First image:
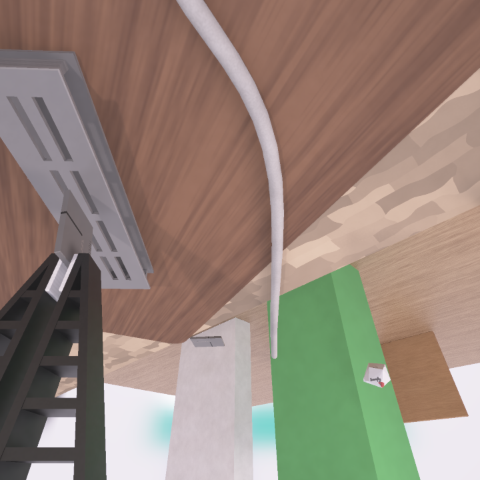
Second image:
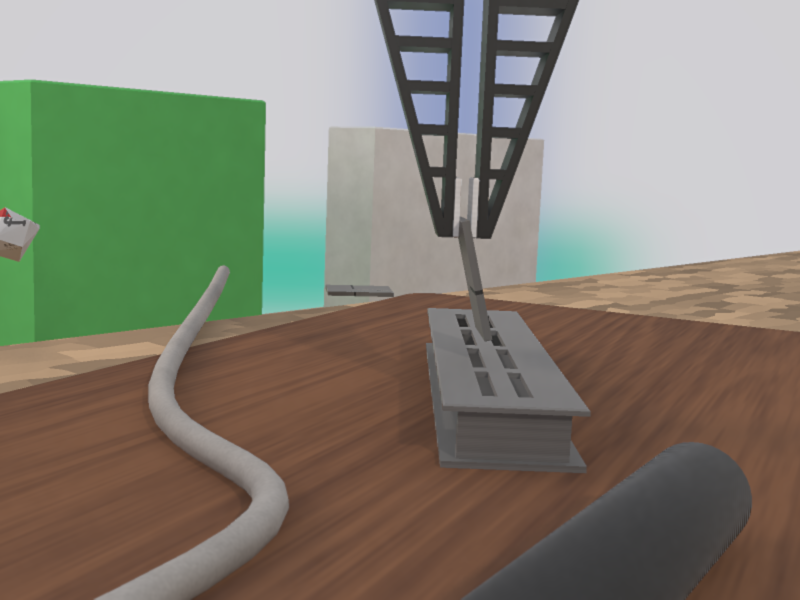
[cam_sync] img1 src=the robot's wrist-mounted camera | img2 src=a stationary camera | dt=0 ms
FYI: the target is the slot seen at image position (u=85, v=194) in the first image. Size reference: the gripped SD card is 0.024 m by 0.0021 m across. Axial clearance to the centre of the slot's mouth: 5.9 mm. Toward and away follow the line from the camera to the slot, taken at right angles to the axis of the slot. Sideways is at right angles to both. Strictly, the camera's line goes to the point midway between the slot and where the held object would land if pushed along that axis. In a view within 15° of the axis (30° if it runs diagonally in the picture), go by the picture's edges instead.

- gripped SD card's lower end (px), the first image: [79, 210]
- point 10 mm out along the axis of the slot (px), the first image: [77, 210]
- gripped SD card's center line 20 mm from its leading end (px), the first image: [75, 245]
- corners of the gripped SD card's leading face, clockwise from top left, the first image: [64, 190], [70, 189], [93, 227], [88, 228]
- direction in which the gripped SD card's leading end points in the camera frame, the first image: [-0.23, -0.77, 0.59]
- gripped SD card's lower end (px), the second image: [483, 333]
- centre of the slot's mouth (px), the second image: [475, 357]
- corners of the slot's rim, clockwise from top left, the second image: [466, 348], [478, 348], [486, 367], [472, 367]
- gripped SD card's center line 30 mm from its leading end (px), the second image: [462, 226]
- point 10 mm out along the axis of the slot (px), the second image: [477, 320]
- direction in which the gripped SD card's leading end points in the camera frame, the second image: [0.20, 0.97, 0.13]
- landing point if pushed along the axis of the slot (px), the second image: [482, 354]
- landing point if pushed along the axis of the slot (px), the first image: [84, 200]
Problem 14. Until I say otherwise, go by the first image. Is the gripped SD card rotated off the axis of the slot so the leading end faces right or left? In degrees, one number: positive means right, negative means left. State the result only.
-12
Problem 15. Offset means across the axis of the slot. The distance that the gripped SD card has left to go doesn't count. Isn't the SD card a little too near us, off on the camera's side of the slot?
No
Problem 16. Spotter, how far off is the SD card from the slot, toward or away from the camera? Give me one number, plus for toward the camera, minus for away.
-4.5 mm
